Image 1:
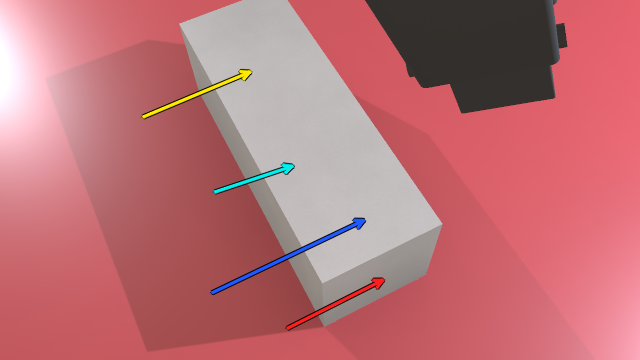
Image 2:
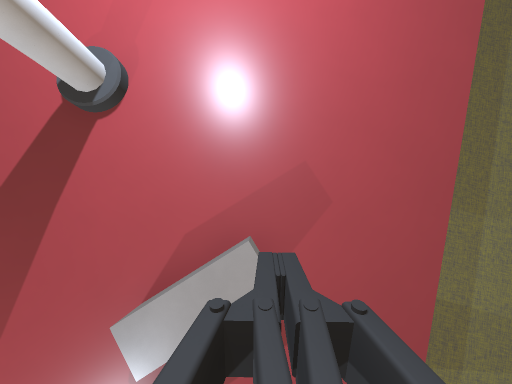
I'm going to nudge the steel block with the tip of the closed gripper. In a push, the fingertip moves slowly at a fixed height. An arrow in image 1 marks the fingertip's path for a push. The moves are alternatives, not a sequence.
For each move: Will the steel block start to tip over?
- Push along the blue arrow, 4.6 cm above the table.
No.
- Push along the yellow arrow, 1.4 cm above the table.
No.
